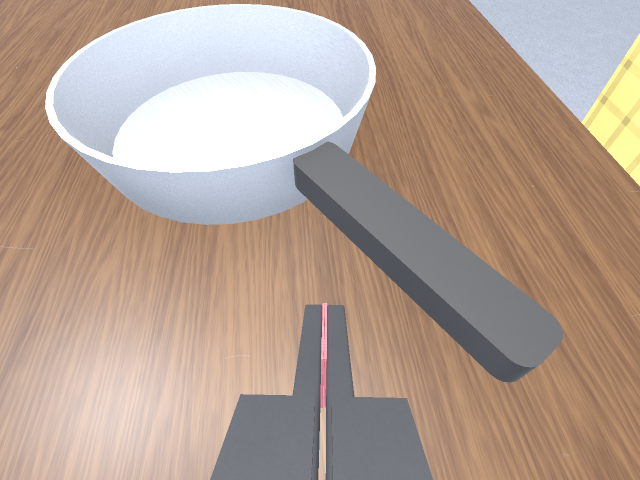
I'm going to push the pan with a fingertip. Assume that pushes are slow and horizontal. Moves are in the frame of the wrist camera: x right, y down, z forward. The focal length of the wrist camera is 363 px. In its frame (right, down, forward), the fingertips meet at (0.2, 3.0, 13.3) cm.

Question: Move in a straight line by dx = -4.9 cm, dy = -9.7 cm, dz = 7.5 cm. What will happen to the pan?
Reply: It slides along with almost no turn.

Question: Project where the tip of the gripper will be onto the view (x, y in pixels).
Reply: (238, 123)

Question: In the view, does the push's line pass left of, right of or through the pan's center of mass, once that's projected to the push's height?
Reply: Through it
